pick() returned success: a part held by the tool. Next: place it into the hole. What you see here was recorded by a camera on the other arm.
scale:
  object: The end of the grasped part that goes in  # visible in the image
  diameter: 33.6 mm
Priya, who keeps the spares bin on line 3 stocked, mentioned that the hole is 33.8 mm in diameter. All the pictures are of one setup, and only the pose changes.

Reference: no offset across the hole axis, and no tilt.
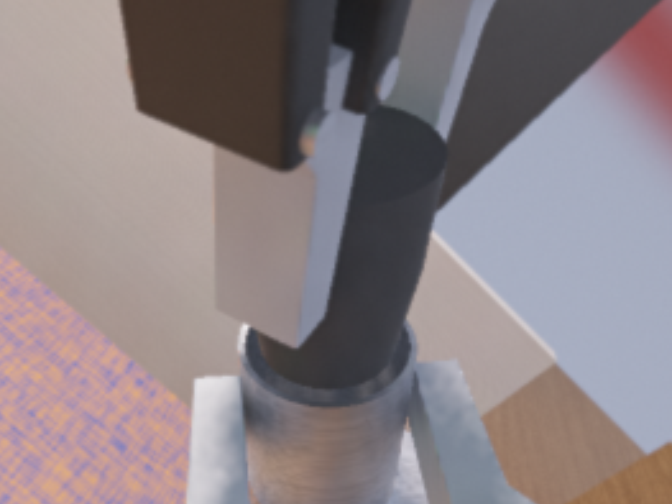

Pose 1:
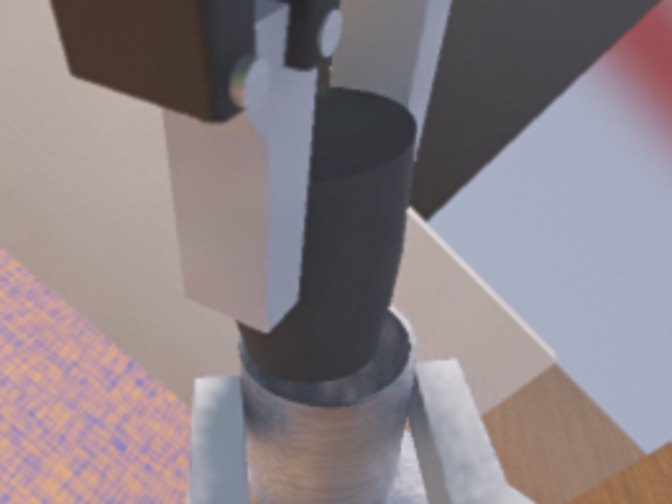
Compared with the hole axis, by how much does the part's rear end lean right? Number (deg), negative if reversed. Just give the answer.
-3
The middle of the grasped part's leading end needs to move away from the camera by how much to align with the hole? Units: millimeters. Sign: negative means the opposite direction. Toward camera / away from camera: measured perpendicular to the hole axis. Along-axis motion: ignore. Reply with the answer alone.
2.1
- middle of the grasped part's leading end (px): (312, 336)
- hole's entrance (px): (327, 341)

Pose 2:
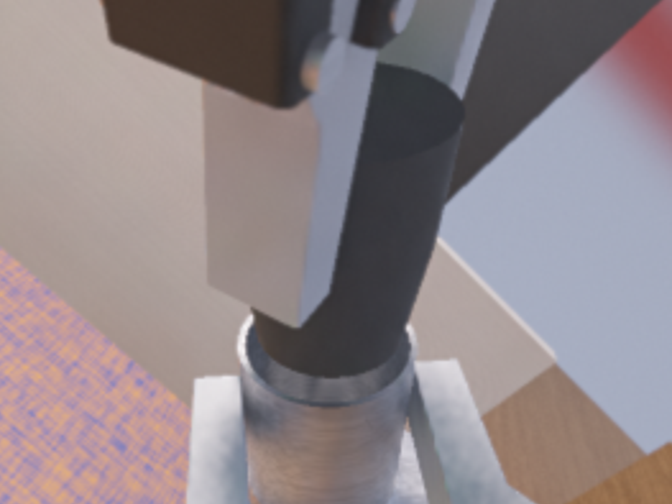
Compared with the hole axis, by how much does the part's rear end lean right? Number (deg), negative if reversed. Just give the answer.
0
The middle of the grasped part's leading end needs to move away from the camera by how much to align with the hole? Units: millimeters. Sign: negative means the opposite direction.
6.6
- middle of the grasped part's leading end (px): (329, 327)
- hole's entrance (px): (327, 341)

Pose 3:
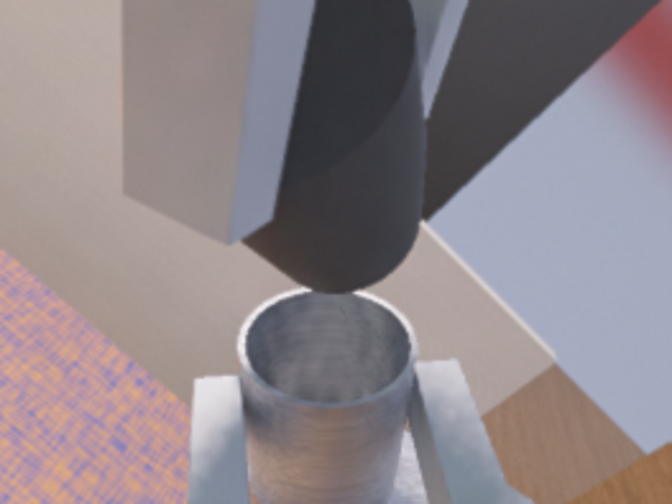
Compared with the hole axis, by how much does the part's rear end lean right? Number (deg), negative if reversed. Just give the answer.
-14
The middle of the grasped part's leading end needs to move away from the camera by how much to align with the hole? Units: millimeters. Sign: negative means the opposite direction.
-2.1
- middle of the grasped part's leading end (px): (343, 222)
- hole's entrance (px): (327, 341)

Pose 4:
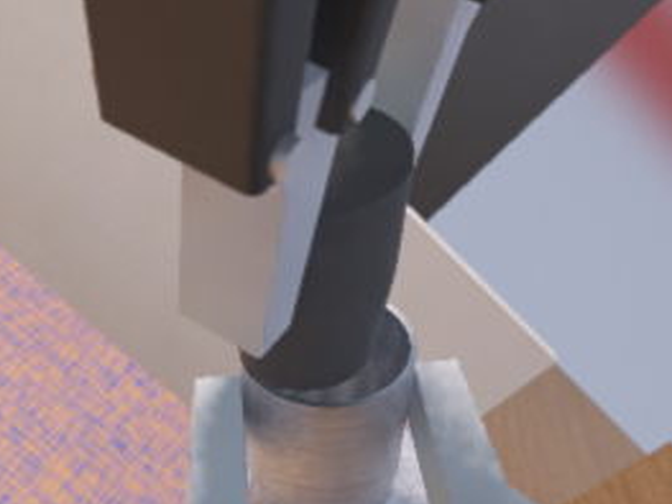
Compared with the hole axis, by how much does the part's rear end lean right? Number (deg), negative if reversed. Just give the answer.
-2
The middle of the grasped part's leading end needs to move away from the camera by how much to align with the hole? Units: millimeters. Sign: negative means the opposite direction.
0.6
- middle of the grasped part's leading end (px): (306, 339)
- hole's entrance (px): (327, 341)

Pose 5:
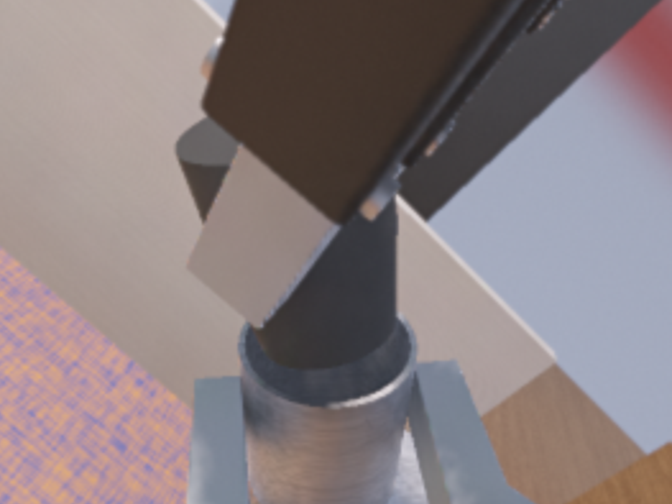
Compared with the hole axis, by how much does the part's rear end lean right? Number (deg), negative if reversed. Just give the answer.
-13
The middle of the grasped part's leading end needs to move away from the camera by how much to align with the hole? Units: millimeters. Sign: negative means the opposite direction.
0.0
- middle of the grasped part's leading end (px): (327, 327)
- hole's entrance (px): (327, 341)

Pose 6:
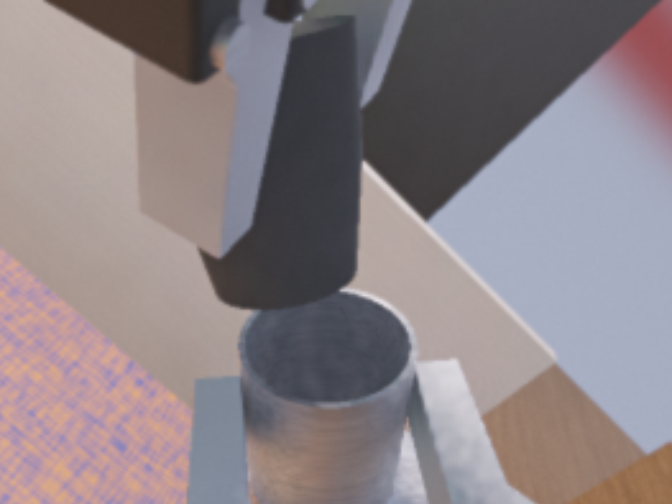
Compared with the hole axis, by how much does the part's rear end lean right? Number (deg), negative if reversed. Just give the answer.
-9
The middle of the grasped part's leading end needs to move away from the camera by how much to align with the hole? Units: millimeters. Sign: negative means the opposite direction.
-1.9
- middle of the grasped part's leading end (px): (285, 278)
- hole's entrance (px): (327, 341)

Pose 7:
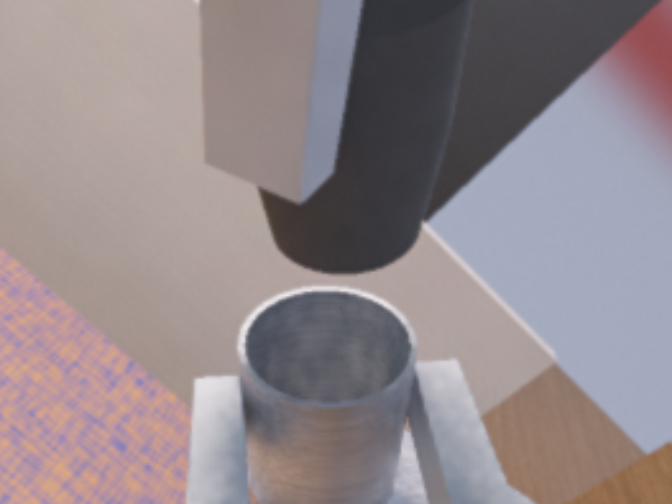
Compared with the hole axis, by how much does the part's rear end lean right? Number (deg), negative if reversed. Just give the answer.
-3
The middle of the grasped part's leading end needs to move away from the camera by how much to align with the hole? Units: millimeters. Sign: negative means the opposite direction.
-5.5
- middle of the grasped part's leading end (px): (345, 223)
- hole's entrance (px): (327, 341)
